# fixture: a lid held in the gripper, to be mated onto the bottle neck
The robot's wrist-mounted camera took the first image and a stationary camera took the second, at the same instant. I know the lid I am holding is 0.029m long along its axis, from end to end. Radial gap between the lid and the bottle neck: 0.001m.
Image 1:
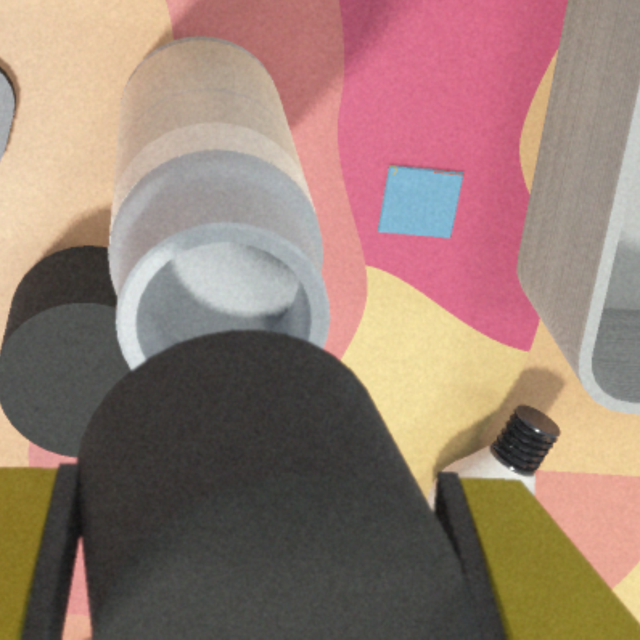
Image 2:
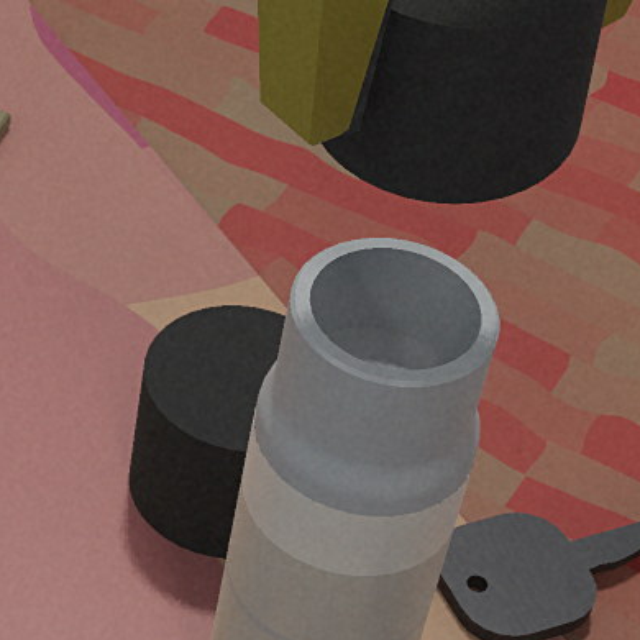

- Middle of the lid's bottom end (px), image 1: (232, 467)
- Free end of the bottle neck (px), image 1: (223, 323)
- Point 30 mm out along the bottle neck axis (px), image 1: (236, 435)
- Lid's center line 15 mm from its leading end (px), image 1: (256, 545)
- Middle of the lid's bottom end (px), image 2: (443, 106)
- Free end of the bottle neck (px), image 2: (395, 307)
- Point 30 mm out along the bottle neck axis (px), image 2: (435, 145)
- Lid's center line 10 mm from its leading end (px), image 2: (452, 48)
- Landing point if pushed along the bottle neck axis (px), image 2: (395, 301)
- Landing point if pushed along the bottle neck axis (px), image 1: (218, 329)

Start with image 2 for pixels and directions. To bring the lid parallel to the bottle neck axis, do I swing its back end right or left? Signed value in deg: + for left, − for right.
-4

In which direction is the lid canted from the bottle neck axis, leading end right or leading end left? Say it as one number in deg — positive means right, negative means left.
4

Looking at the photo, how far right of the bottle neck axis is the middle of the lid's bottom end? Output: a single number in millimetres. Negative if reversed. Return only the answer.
0

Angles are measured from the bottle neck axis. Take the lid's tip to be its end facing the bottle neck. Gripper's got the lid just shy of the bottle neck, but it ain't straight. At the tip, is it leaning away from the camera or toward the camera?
Away

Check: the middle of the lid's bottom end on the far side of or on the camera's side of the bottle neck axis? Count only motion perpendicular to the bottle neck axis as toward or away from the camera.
Far side

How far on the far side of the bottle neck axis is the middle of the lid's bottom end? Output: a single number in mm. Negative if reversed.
1

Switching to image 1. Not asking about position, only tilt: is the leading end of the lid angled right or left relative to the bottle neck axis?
Left

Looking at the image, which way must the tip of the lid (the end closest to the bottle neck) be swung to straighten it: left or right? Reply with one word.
right
